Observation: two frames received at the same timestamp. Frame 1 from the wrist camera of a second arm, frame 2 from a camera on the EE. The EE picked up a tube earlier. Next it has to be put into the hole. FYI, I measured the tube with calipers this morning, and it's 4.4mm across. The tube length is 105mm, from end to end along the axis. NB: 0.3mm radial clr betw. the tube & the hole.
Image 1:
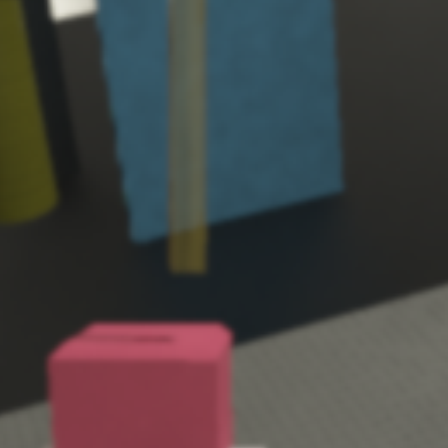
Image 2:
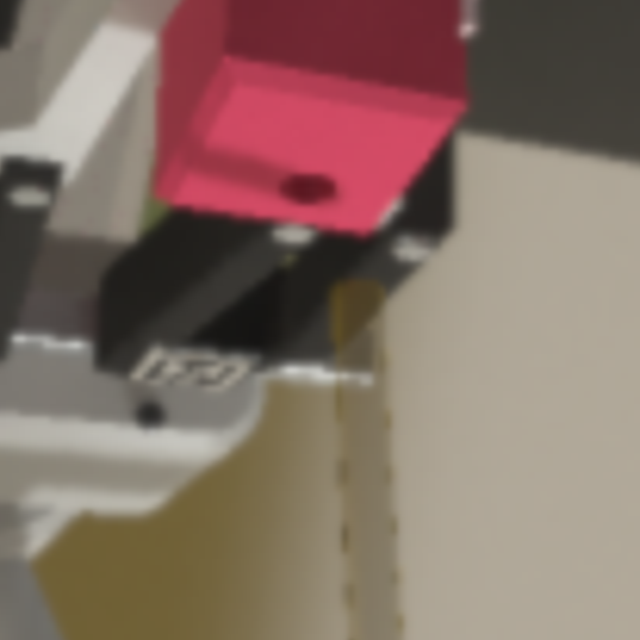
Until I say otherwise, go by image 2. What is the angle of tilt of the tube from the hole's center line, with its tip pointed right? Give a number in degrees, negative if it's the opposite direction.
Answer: 0
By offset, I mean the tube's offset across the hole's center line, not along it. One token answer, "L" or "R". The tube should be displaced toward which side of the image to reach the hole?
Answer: L
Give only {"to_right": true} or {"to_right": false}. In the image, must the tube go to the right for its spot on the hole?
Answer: {"to_right": false}
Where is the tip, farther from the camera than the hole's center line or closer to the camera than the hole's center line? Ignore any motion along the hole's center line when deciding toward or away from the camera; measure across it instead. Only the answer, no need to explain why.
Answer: farther
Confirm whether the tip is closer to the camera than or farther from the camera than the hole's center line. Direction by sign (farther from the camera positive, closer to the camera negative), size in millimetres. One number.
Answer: 3
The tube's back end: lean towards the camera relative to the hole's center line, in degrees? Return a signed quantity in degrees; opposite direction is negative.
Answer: 0
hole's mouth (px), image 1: (152, 339)
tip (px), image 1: (187, 270)
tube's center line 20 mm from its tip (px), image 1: (186, 112)
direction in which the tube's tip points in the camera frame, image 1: [0.00, 0.99, 0.15]
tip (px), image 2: (358, 291)
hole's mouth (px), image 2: (307, 188)
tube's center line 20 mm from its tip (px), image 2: (368, 507)
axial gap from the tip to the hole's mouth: 9 mm
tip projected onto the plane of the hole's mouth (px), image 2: (354, 203)
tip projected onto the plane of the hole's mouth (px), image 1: (188, 340)
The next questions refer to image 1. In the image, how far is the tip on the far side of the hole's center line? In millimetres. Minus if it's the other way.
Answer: -2
